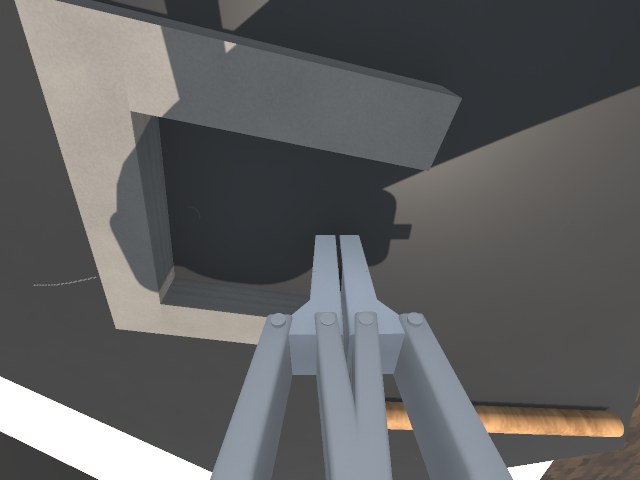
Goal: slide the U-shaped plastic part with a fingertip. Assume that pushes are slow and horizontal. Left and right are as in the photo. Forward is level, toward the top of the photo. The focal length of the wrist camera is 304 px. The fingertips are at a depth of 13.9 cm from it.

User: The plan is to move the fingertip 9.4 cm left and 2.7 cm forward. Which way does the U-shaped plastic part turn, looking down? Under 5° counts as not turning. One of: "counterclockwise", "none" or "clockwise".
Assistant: none
